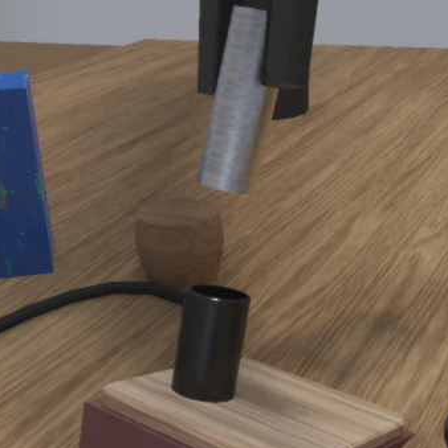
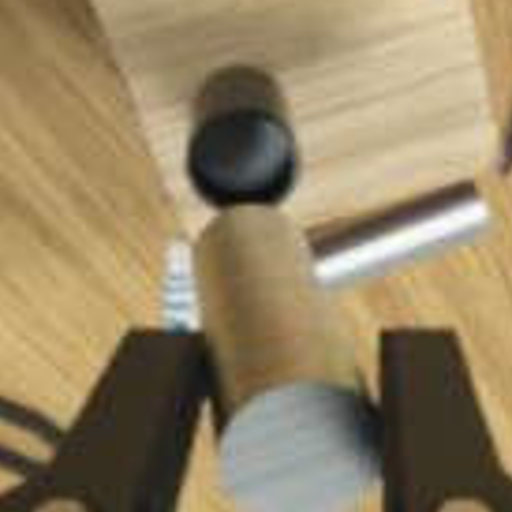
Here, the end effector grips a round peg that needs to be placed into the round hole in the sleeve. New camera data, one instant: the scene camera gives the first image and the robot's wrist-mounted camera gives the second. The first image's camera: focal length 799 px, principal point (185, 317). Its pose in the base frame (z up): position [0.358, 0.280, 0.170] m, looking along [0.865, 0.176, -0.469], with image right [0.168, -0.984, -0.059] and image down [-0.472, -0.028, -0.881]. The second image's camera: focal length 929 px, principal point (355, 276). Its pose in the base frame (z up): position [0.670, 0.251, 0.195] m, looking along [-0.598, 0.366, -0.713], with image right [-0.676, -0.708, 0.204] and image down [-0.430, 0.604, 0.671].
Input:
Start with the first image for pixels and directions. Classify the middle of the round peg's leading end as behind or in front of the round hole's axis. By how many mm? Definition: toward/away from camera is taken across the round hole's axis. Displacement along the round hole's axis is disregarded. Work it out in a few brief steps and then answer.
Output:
The first image: tip at (225, 186), round hole at (218, 292)
The second image: tip at (250, 260), round hole at (243, 165)
Let g be the gap along the axis, d the offset away from the first image's camera, and s the offset to the right in the first image
s ≈ -3.0 mm
In the first image it looks 33.0 mm out along the axis: 0.98 g + 0.21 d = 33.0
In the second image it looks 0.0 mm across the axis (right is positive): -0.78 d + 0.62 s = 0.0
Solving: g = 34.2 mm, d = -2.4 mm
Final answer: 2.4 mm in front

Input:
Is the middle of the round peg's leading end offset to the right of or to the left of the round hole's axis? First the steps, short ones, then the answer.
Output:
Tip at (225, 186), round hole at (218, 292)
Gap along the axis ≈ 34.2 mm
Pushed straight in, it lands at (209, 292)
Its miss has a component of 9.4 px to the left
Scale that way ≈ 3.08 px/mm
Offset = 9.4 / 3.08 = 3.1 mm
Final answer: left

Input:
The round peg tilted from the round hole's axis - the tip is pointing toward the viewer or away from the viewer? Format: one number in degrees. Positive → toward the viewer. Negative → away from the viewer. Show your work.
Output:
If it were straight, the round peg would be seen about 85° from end-on
It's seen about 82° from end-on
Its tail end leans 85 - 82 = 3° toward the viewer, so its tip points away from the viewer
Final answer: -3

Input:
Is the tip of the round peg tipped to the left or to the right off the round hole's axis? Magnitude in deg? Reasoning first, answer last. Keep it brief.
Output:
Tip at (225, 186)
50 mm back along its center line: (262, 20)
If it were straight, that would be at (252, 19)
The difference has a component of 10.2 px to the right
At about 3.38 px/mm, that's 10.2 / 3.38 = 3.0 mm
Its tail end leans asin(3.0 / 50) = 3° that way, so its tip points to the left
Final answer: 3 deg left
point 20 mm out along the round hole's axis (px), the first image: (228, 232)
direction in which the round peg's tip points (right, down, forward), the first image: [-0.20, 0.93, 0.30]
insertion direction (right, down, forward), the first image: [-0.15, 0.96, 0.24]
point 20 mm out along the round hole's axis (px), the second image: (246, 203)
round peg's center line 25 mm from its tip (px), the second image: (271, 335)
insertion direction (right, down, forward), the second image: [-0.13, -0.43, 0.90]
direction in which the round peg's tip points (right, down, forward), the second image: [-0.21, -0.41, 0.89]
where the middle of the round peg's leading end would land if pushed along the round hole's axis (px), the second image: (245, 185)
